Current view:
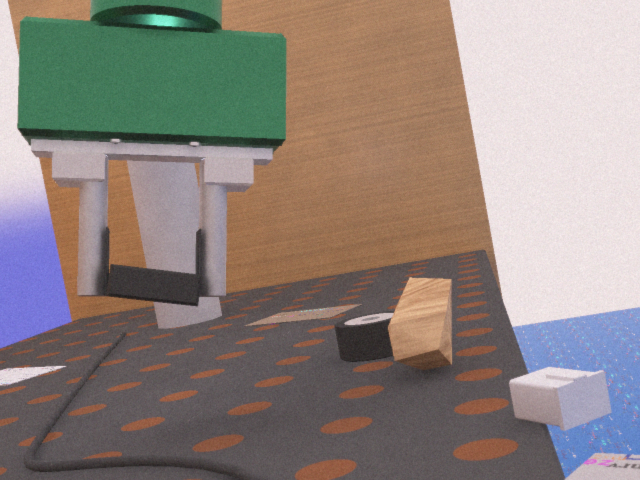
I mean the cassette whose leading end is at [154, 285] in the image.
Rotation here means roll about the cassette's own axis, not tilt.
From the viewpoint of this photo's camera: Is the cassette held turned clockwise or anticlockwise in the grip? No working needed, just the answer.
Clockwise

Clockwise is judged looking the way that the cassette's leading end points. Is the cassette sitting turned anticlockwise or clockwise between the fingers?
Anticlockwise

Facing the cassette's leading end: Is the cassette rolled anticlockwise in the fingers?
No

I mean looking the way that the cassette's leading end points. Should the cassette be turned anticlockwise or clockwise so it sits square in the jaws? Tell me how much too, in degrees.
6 degrees clockwise
